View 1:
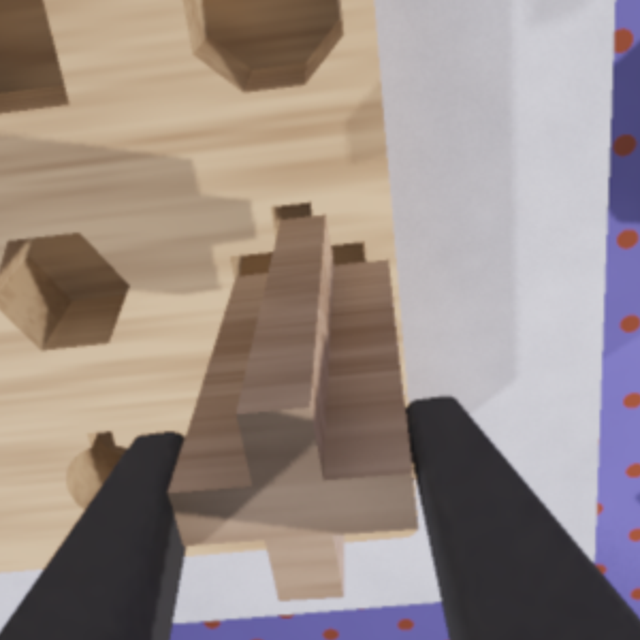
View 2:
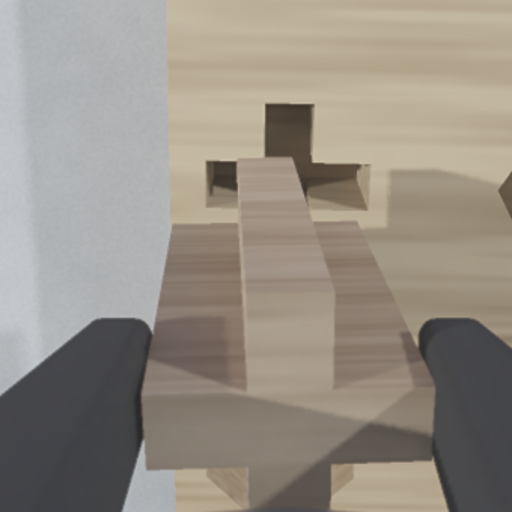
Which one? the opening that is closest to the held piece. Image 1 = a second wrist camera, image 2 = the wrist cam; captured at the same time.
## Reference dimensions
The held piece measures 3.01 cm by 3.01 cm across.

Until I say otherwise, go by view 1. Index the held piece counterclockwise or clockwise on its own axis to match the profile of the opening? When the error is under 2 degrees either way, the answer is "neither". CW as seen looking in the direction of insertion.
neither
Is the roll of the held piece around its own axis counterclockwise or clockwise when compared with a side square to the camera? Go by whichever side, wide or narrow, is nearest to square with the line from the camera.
counterclockwise
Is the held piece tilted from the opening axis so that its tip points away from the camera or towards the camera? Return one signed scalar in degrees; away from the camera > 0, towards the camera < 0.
0
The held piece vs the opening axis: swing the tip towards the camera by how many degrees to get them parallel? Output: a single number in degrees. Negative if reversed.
0
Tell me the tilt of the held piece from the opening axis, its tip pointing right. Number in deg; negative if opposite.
+3
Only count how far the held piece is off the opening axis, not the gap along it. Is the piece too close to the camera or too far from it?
Too close
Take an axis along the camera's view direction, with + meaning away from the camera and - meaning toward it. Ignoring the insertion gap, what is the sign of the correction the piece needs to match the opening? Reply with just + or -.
+
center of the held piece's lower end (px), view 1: (314, 288)
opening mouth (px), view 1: (299, 267)
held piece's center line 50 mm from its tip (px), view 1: (298, 452)
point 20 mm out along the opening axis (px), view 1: (298, 308)
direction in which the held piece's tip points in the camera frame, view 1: [0.06, -0.41, 0.91]
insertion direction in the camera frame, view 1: [0.01, -0.41, 0.91]
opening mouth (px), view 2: (287, 186)
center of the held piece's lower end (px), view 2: (265, 247)
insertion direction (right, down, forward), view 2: [-0.01, -0.34, 0.94]
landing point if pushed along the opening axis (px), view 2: (265, 212)
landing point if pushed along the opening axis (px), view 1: (314, 244)
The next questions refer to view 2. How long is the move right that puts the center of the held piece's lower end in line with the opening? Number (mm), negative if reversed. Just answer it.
+4.1
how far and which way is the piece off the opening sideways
4.1 mm left
